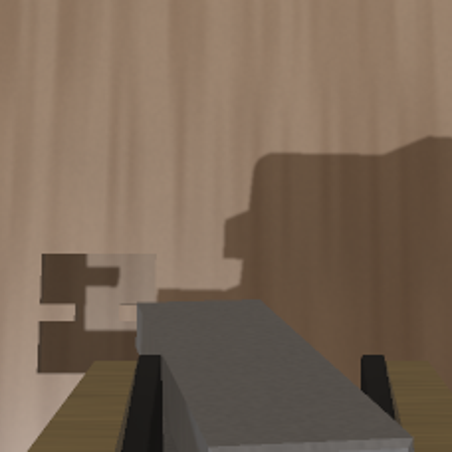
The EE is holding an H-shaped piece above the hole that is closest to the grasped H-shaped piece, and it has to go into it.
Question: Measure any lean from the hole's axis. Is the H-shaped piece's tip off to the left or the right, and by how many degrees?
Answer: The left, 13.9°
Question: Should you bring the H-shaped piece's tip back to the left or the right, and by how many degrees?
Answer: The right, 13.9°
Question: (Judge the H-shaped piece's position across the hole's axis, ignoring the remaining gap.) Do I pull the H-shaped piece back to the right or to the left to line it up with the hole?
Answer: left
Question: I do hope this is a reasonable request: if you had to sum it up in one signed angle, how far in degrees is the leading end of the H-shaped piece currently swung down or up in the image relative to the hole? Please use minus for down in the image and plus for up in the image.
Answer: +8.2°
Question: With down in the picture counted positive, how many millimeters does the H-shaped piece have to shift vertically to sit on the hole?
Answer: -5 mm
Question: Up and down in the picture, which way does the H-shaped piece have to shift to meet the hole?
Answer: Up
